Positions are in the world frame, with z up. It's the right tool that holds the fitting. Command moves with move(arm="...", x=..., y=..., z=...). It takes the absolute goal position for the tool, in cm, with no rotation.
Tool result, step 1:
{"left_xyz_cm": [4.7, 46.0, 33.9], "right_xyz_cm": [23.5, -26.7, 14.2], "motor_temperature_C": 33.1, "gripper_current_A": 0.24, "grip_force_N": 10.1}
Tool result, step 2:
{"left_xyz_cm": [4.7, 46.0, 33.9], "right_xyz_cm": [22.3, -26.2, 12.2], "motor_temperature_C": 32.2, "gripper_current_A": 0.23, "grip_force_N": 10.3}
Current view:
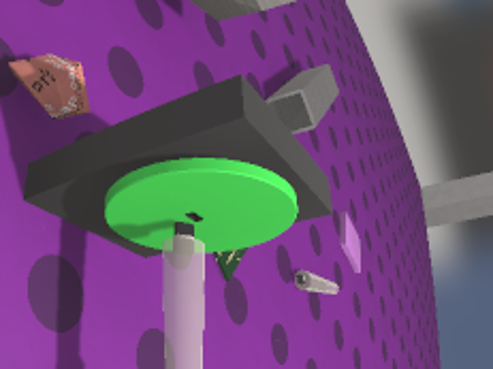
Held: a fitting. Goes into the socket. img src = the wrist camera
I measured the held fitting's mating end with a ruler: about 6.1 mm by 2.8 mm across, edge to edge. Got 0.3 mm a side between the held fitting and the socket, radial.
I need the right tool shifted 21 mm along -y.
move(arm="right", x=22.3, y=-28.3, z=12.2)

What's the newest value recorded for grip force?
10.3 N
